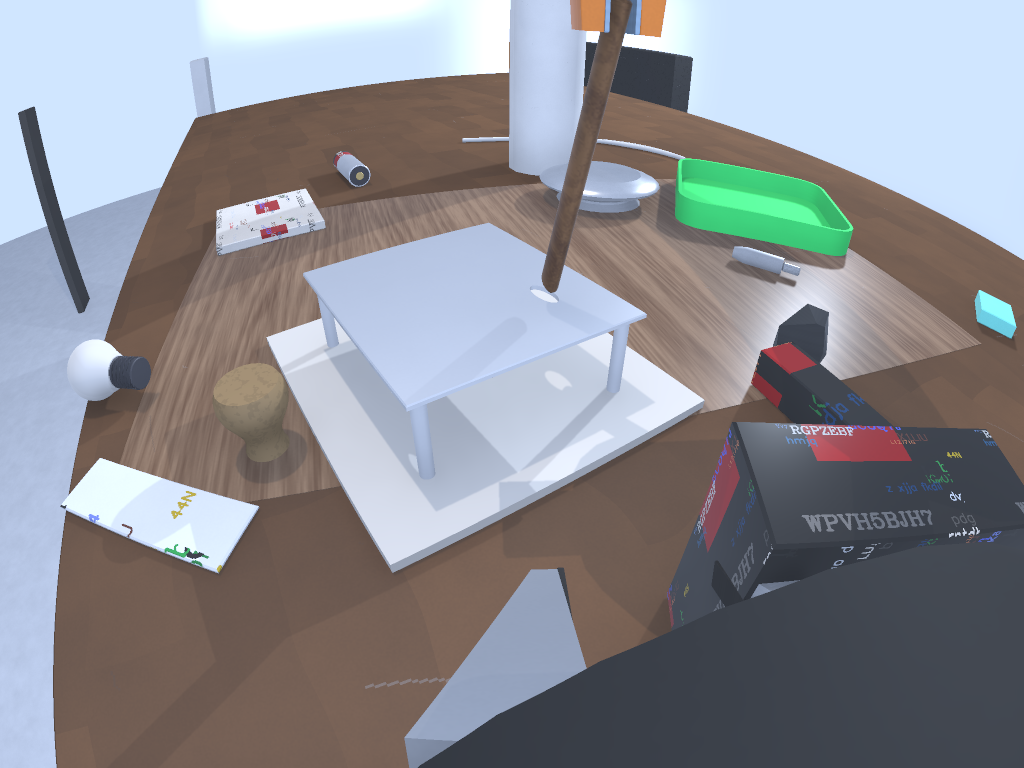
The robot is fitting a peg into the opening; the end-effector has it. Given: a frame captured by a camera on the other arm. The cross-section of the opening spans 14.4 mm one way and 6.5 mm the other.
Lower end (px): x=549, y=282
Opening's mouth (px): x=544, y=293
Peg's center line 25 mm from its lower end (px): x=566, y=216
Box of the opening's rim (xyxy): [529, 285, 559, 302]
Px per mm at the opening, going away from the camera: 1.4
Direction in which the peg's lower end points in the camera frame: [-0.16, 0.67, 0.73]
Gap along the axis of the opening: 8.3 mm
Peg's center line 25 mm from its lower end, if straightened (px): x=552, y=210
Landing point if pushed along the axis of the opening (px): x=548, y=304
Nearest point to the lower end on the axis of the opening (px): x=545, y=272
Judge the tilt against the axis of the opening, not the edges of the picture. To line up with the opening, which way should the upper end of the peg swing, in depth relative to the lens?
Away from the lens
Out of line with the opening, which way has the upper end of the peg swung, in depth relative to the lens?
Toward the lens
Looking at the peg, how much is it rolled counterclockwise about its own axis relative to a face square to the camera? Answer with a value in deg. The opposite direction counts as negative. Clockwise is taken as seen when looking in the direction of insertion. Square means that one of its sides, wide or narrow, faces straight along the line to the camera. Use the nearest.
12
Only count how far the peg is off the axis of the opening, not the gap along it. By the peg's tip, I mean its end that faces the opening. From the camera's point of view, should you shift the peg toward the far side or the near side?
The far side
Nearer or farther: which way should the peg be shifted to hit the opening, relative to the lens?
Farther
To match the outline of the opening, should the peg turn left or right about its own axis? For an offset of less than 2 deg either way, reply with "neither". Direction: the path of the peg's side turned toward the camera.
Right
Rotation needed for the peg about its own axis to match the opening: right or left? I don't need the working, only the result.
Right
